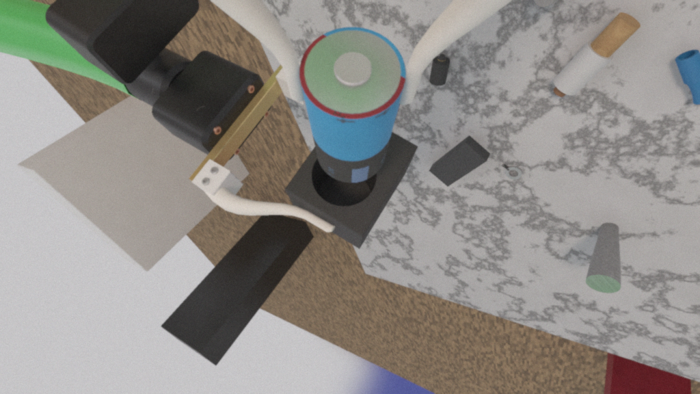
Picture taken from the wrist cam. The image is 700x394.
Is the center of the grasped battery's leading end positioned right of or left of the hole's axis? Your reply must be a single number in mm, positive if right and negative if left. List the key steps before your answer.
Tip at [351, 150], hole at [344, 174]
Gap along the axis ≈ 22.3 mm
Pushed straight in, it lands at [350, 167]
Its miss has a component of 6.6 px right
Scale that way ≈ 1.87 px/mm
Offset = 6.6 / 1.87 = 3.5 mm
Answer: 3.5
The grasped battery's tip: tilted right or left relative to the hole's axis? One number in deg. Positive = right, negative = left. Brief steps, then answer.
Tip at [351, 150]
50 mm back along its center line: [352, 90]
If it were straight, that would be at [353, 89]
The difference has a component of 0.8 px left
At about 2.95 px/mm, that's 0.8 / 2.95 = 0.3 mm
Its tail end leans asin(0.3 / 50) = 0° that way
Answer: 0
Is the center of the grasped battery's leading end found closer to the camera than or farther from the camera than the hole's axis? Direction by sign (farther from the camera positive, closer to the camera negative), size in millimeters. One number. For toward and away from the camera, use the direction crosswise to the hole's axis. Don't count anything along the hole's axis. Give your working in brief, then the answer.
Tip at [351, 150], hole at [344, 174]
Gap along the axis ≈ 22.3 mm
Pushed straight in, it lands at [350, 167]
Its miss has a component of 7.8 px farther from the camera
Scale that way ≈ 1.75 px/mm
Offset = 7.8 / 1.75 = 4.5 mm
Answer: 4.5
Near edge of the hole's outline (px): [343, 206]
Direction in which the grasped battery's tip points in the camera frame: [-0.02, 0.27, 0.96]
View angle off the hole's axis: 20°
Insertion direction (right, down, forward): [-0.03, 0.28, 0.96]
